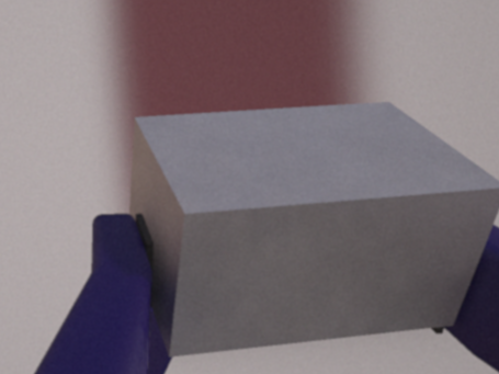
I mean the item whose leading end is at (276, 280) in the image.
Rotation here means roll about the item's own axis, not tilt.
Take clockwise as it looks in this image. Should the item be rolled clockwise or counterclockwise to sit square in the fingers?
clockwise
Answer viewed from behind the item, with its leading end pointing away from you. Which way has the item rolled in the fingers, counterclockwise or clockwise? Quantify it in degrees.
counterclockwise, 5.2°
